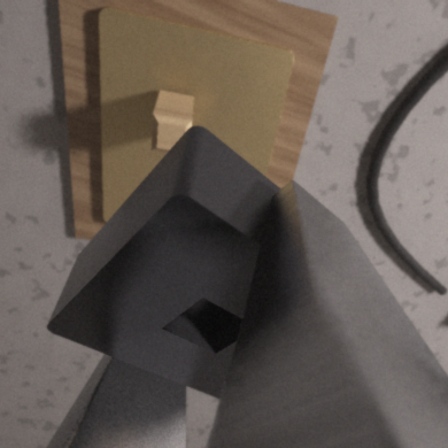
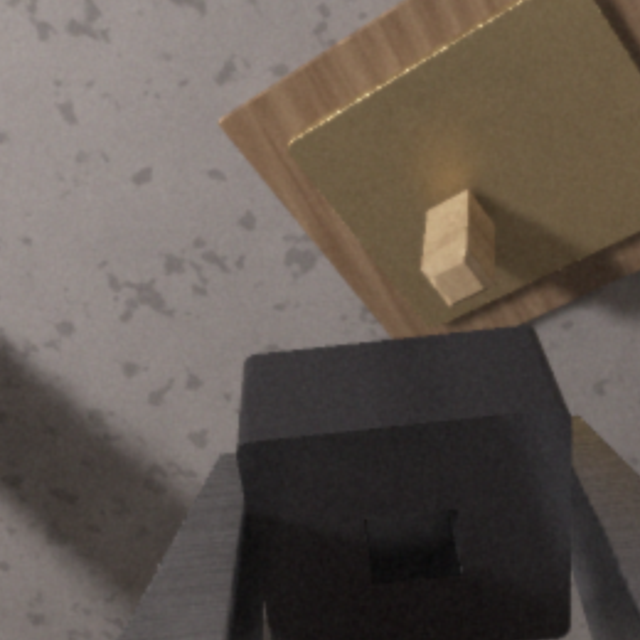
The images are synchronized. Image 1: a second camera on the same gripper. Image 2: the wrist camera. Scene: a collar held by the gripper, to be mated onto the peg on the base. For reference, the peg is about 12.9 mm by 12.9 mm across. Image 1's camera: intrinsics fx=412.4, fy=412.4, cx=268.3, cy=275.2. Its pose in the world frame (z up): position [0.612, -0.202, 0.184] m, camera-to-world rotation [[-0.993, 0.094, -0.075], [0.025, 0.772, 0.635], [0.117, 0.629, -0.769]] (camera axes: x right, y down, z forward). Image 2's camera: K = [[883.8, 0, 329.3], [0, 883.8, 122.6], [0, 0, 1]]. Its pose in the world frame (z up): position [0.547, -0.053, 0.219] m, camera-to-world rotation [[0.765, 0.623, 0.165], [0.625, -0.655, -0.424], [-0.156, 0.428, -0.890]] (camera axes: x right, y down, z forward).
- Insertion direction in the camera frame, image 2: [0.16, -0.43, 0.89]
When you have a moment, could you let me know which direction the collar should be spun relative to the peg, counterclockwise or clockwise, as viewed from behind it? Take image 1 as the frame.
Counterclockwise
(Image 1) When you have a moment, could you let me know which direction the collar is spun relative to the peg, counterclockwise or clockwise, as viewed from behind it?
Clockwise
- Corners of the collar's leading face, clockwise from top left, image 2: (241, 354), (536, 322), (539, 537), (278, 565)
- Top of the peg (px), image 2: (458, 282)
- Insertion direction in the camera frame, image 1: [-0.12, -0.63, 0.77]
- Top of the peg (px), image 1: (171, 137)
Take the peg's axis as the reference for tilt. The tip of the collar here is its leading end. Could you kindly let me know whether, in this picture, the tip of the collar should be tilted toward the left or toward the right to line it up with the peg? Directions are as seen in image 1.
The tip should be tilted toward the left.
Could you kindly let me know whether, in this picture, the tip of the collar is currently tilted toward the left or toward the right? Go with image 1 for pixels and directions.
The tip is tilted toward the right.
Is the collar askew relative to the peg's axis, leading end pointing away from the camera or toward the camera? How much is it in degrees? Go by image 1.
Toward, 10°
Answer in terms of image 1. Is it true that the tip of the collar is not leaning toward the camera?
No
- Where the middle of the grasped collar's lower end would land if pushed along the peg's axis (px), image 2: (423, 237)
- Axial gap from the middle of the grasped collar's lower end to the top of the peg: 67 mm
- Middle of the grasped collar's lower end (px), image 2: (399, 451)
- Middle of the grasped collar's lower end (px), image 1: (218, 257)
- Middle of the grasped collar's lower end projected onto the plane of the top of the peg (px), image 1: (214, 145)
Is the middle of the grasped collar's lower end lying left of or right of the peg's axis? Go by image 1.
Right
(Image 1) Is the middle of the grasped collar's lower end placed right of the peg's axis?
Yes
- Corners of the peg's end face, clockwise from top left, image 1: (158, 122), (185, 127), (182, 152), (156, 147)
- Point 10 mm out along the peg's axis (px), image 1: (169, 149)
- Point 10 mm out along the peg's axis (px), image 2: (456, 308)
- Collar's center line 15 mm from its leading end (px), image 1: (212, 310)
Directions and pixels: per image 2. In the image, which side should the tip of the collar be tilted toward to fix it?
Right
